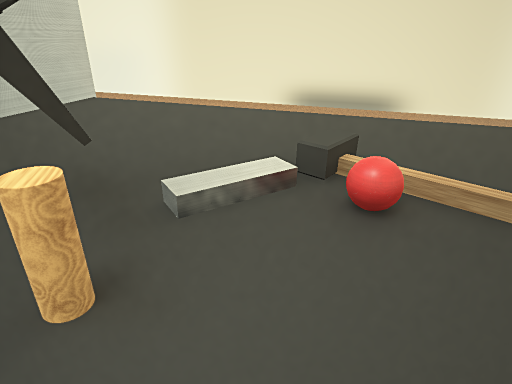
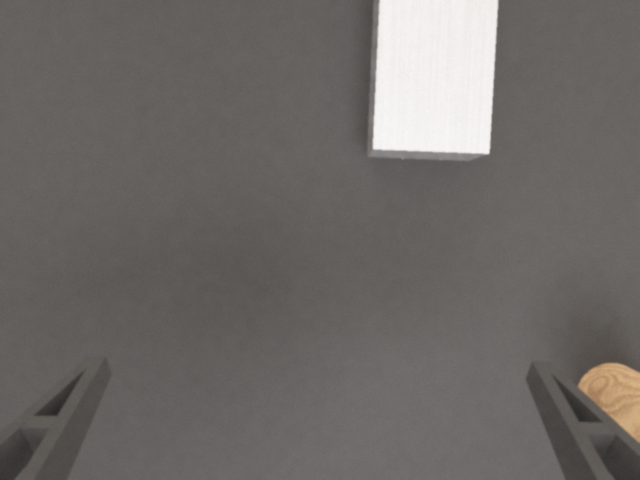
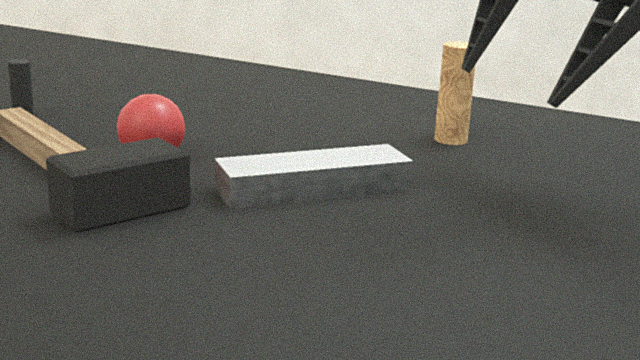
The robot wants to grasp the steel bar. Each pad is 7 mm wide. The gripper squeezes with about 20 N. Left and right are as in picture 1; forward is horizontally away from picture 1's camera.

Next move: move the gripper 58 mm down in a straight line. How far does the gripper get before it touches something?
All the way
